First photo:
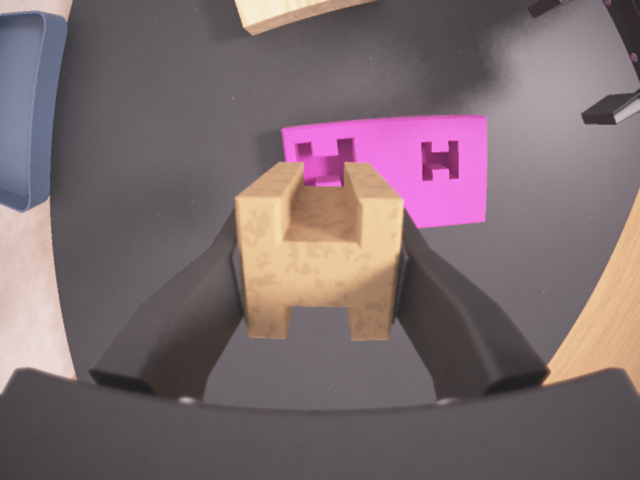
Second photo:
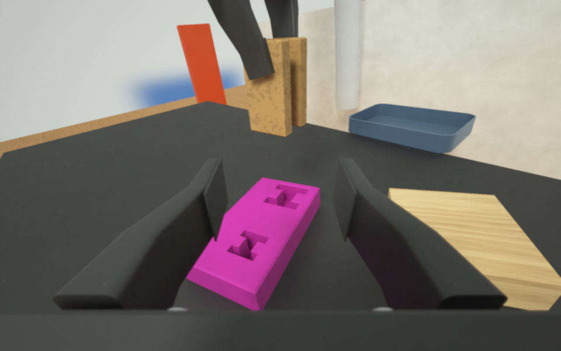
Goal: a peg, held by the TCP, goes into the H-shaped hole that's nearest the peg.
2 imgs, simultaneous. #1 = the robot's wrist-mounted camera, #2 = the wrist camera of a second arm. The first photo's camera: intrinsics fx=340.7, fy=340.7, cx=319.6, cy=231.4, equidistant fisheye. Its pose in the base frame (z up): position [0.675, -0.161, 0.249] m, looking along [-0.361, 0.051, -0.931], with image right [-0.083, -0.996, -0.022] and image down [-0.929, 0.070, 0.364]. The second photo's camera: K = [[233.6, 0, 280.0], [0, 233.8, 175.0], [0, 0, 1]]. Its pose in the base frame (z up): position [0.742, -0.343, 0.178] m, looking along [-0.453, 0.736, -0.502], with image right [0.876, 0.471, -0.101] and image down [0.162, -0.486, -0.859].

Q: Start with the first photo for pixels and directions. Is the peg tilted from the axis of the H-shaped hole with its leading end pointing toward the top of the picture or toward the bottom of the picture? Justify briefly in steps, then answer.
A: Leading end at (323, 204)
50 mm back along its center line: (320, 244)
If it were straight, that would be at (321, 252)
The difference has a component of 8.1 px toward the top of the picture
At about 3.0 px/mm, that's 8.1 / 3.0 = 2.7 mm
Its tail end leans asin(2.7 / 50) = 3° that way, so its leading end points toward the bottom of the picture
Answer: Down
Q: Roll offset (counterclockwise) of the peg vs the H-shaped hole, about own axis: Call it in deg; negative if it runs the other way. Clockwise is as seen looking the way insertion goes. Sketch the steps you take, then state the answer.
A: Across its leading end, its midline runs from (283, 204) to (364, 205)
Matched to the H-shaped hole, that would run from (283, 208) to (364, 201)
So it's rolled about 6° clockwise
Answer: -6
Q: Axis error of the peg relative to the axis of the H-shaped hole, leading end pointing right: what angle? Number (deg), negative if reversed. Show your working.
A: Leading end at (323, 204)
50 mm back along its center line: (320, 244)
If it were straight, that would be at (321, 252)
The difference has a component of 0.9 px left
At about 3.29 px/mm, that's 0.9 / 3.29 = 0.3 mm
Its tail end leans asin(0.3 / 50) = 0° that way
Answer: 0
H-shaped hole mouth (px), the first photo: (326, 169)
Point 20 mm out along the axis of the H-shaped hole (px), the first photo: (326, 176)
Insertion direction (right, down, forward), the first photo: [0.02, -0.36, 0.93]
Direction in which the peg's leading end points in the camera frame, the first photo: [0.03, -0.31, 0.95]
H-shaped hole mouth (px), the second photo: (286, 195)
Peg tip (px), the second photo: (279, 127)
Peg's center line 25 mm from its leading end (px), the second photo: (277, 101)
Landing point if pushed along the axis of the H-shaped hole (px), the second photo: (286, 194)
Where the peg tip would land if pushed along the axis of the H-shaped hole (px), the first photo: (325, 170)
